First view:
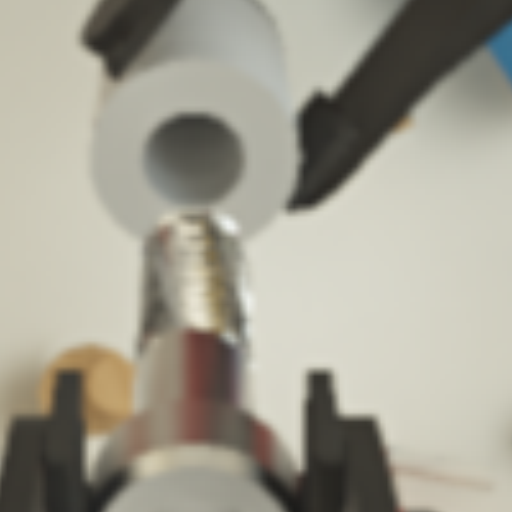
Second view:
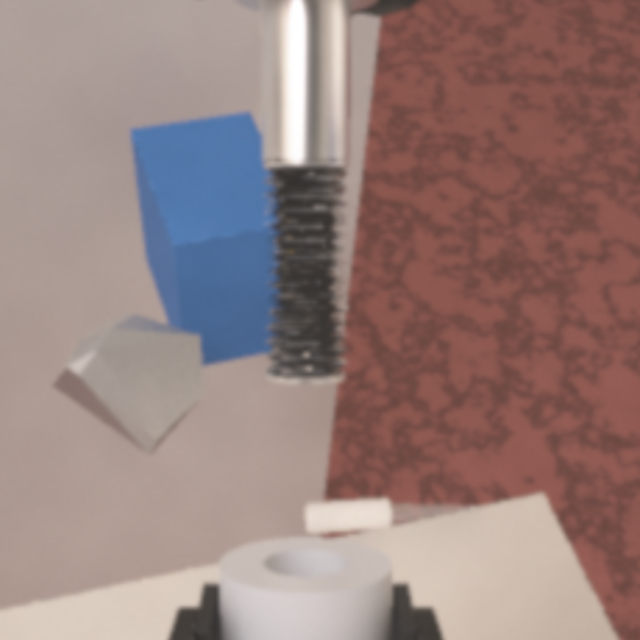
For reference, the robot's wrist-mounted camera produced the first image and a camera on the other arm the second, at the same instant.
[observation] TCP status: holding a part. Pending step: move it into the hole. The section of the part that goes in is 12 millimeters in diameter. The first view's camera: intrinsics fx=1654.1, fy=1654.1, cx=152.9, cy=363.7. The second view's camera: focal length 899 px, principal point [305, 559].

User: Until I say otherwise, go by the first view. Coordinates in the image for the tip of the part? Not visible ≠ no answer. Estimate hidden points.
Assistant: [193, 254]
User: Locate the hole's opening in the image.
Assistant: [193, 160]
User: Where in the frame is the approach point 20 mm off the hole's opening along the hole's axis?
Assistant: [193, 225]
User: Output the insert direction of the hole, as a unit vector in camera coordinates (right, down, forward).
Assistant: [0.02, -0.49, 0.87]
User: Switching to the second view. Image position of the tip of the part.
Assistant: [305, 379]
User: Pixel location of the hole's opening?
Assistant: [305, 562]
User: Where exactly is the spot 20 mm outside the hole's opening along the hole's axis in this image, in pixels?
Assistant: [305, 433]
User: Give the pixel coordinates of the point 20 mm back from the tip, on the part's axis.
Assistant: [305, 232]
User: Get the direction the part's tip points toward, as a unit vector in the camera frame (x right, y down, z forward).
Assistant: [0.00, 0.95, 0.32]
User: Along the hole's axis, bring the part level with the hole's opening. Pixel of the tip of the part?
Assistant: [305, 562]
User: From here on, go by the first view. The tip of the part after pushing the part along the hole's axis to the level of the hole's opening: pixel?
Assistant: [193, 160]
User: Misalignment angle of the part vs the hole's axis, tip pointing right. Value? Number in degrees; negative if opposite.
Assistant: 0
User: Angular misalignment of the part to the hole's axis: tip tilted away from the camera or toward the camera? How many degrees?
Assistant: 0°
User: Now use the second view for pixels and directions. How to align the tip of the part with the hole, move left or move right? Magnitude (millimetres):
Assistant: 0 mm
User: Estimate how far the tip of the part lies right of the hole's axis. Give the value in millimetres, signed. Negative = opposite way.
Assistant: 0
